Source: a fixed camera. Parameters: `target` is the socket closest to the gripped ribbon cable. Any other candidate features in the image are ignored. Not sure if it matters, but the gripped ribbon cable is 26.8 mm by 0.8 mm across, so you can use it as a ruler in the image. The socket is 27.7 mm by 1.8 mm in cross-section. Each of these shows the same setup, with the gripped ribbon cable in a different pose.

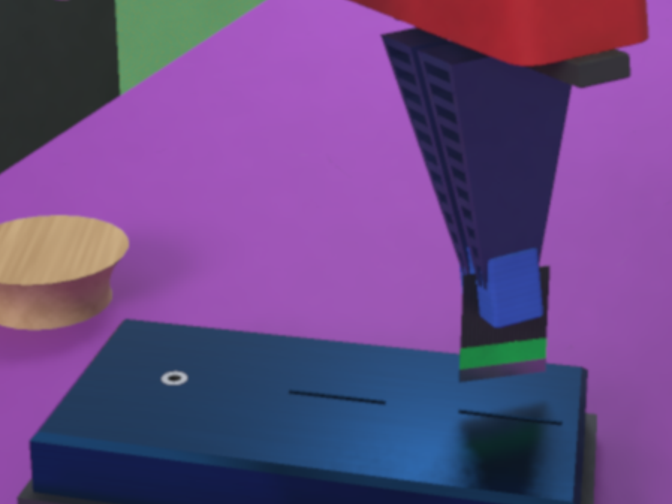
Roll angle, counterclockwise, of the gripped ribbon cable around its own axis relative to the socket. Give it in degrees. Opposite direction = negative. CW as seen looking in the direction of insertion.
32
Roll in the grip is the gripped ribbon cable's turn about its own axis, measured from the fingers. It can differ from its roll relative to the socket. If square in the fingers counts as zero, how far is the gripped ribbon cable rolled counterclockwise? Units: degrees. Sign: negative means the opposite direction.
0
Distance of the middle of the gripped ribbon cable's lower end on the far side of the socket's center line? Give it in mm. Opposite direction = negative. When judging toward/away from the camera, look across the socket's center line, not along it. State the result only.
10
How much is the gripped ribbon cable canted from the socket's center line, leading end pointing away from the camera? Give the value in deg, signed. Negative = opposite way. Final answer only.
-5
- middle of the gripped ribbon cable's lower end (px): [502, 376]
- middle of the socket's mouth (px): [509, 417]

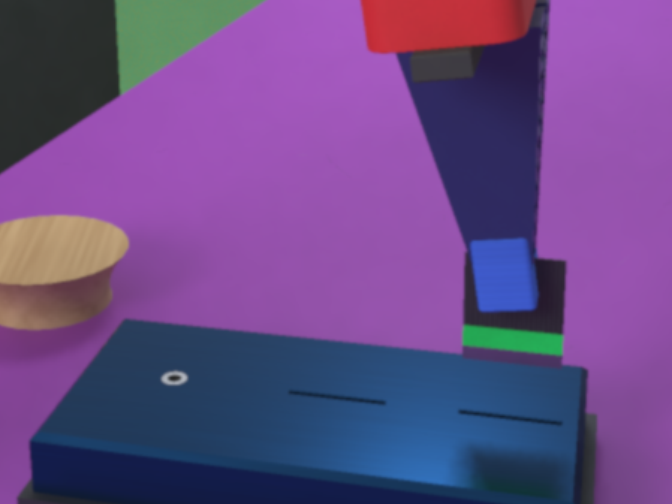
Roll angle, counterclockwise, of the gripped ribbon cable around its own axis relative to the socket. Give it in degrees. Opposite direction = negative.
0
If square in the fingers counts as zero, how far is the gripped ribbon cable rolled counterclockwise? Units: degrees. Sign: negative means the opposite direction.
0
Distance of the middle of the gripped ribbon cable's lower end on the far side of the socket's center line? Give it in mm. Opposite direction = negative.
0
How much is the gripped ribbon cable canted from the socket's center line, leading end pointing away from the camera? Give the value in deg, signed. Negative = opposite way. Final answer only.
0
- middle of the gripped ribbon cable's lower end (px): [511, 362]
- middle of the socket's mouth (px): [509, 417]

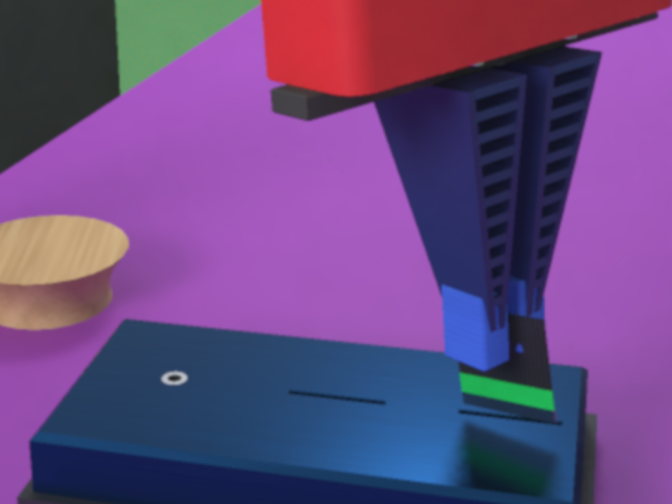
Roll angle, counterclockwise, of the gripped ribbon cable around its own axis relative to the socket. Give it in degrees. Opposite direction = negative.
-19
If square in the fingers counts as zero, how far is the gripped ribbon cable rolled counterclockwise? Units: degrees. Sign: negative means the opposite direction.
18
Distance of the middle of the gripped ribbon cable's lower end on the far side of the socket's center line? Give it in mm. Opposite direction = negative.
-6
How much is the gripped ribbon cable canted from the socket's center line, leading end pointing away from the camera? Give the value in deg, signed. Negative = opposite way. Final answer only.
5
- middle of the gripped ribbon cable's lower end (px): [509, 412]
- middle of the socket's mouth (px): [509, 417]

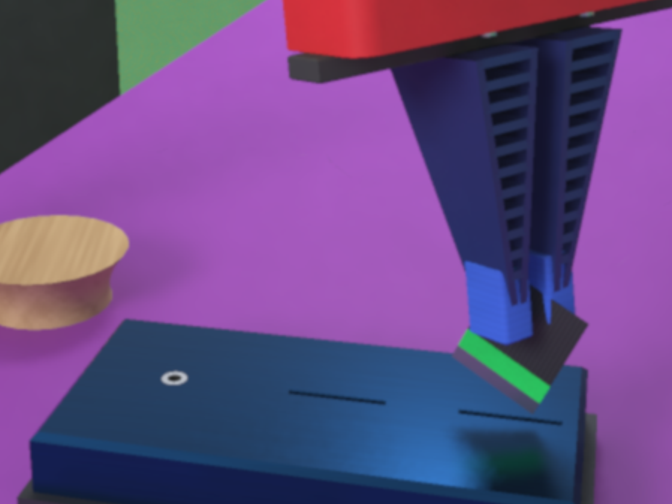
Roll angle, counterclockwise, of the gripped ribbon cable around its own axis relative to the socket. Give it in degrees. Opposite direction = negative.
-16
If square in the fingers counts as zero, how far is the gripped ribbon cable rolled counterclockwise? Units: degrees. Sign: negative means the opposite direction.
23
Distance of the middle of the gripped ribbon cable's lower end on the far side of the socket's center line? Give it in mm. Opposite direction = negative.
2
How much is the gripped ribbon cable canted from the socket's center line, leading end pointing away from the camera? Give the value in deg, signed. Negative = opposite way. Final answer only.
2
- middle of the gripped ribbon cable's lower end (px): [492, 384]
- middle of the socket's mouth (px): [509, 417]

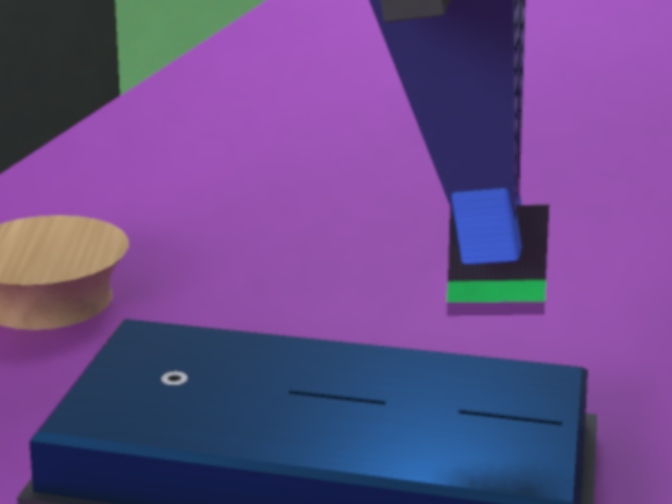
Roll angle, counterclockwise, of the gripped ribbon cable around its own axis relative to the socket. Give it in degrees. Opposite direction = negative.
16
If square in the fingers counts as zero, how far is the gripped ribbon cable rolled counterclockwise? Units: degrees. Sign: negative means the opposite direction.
16
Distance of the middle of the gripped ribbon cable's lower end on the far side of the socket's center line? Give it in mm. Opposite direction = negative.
3
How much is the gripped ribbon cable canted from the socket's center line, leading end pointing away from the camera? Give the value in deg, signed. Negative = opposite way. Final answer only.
-3
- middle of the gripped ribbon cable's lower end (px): [495, 314]
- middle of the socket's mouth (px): [509, 417]

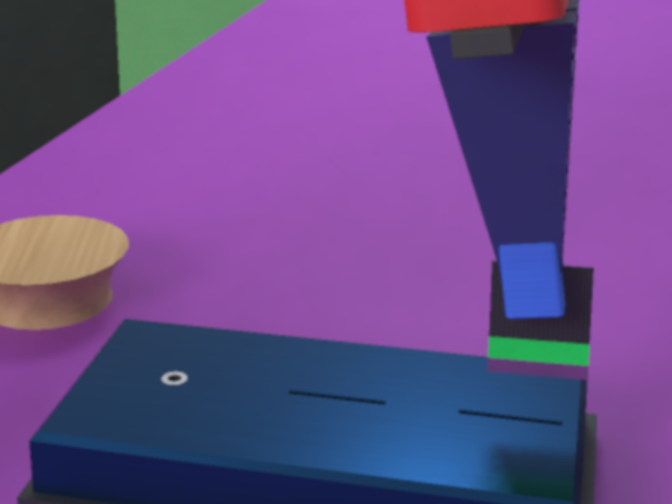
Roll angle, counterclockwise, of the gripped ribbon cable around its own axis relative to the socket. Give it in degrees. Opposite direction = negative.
4
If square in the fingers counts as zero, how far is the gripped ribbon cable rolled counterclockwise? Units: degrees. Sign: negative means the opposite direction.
4
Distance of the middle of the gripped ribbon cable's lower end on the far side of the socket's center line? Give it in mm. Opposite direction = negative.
-1
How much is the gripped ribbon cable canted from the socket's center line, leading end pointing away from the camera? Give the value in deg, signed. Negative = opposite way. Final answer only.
-6
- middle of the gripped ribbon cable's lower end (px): [537, 374]
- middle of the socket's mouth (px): [509, 417]

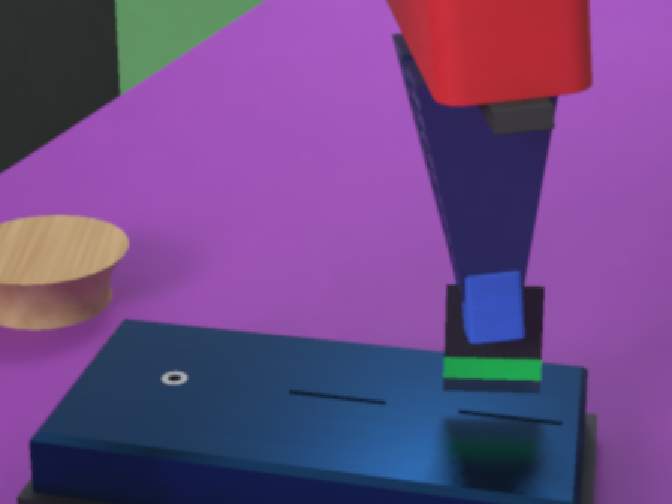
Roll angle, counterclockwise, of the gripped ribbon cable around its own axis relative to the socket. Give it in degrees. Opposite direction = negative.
11
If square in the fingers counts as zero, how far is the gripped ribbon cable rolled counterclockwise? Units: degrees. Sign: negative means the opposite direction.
-5
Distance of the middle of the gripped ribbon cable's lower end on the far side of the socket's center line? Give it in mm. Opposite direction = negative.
4
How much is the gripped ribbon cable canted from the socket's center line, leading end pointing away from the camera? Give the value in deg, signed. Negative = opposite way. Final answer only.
-3
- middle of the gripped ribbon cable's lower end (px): [491, 391]
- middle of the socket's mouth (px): [509, 417]
